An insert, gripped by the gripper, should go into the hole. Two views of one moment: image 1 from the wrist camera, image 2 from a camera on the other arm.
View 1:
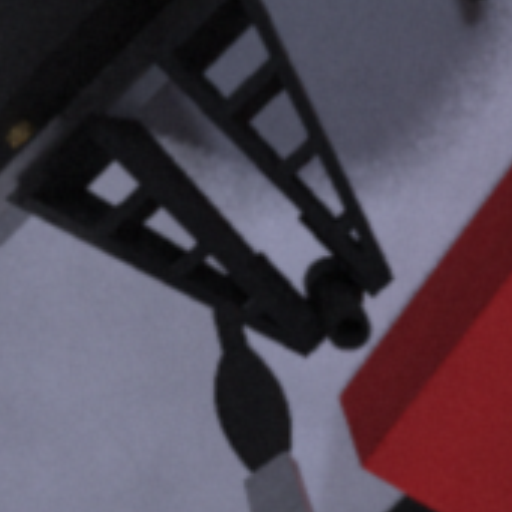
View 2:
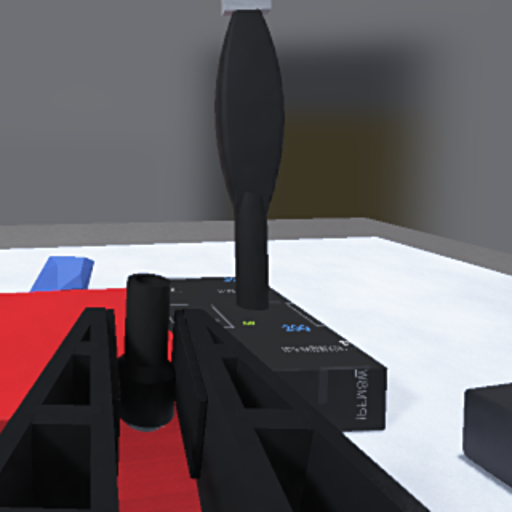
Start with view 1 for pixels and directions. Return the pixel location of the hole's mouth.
x=349, y=330
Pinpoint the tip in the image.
x=225, y=313
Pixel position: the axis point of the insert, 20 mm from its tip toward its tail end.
x=244, y=379
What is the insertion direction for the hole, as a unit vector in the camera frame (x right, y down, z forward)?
[-0.01, -0.29, 0.96]
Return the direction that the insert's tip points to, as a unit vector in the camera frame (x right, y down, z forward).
[-0.11, -0.35, 0.93]
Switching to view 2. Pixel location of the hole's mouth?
x=148, y=279
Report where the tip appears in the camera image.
x=252, y=306
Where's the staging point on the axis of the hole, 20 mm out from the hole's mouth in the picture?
x=153, y=163
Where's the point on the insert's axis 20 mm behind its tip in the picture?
x=249, y=156
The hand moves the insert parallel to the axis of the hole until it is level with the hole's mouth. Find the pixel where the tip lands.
x=251, y=327
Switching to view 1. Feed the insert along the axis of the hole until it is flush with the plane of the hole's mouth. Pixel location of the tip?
x=224, y=306
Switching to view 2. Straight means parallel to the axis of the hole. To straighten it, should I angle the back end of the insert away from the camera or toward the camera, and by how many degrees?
Toward the camera, 6 degrees
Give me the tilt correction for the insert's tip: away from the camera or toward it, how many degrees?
Away from the camera, 6°
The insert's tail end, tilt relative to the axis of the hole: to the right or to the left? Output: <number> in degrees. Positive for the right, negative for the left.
-3
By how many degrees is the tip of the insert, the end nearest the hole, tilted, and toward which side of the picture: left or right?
3° to the right
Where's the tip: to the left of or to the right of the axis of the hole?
right
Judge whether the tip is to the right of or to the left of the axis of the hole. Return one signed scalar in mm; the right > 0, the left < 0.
15.2
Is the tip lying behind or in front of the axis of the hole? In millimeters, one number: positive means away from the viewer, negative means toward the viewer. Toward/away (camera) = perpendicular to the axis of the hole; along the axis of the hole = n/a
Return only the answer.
-14.4
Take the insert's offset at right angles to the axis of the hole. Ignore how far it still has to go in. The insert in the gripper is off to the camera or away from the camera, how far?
To the camera, 14.4 mm.
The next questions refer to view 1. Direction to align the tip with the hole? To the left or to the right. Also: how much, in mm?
18.9 mm right
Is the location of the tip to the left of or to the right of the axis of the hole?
left
